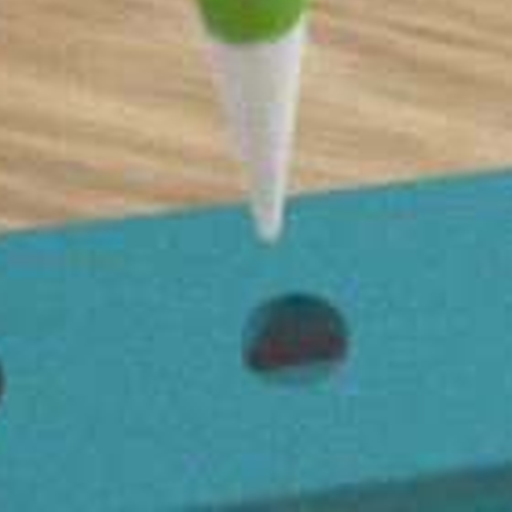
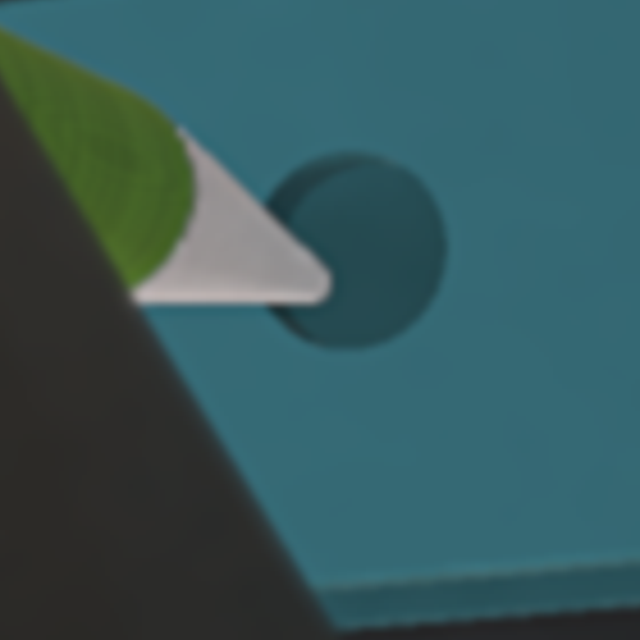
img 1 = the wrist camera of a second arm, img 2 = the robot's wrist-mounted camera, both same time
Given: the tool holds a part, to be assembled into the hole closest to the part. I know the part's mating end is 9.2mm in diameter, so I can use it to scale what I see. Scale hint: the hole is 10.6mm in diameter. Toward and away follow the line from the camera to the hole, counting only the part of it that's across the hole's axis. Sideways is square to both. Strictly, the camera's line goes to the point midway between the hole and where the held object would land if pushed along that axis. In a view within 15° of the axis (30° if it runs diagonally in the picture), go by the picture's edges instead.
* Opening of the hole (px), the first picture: (294, 339)
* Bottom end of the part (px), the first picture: (268, 231)
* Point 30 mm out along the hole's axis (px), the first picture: (283, 151)
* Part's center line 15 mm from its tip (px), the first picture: (261, 133)
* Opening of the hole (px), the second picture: (348, 250)
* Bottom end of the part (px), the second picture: (311, 282)
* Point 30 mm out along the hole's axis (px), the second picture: (168, 171)
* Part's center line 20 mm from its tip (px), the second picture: (185, 231)
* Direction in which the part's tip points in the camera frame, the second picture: [0.43, 0.16, 0.89]
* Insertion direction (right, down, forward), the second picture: [0.43, 0.16, 0.89]
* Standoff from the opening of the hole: 13 mm
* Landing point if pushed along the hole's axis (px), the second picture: (384, 312)
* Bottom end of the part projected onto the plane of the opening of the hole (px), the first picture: (274, 311)

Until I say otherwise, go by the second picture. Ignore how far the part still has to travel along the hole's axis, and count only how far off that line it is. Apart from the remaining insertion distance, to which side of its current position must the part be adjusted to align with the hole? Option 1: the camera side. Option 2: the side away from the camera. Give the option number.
2

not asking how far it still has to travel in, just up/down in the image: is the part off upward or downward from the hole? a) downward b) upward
a

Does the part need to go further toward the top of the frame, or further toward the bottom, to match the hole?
Further toward the top
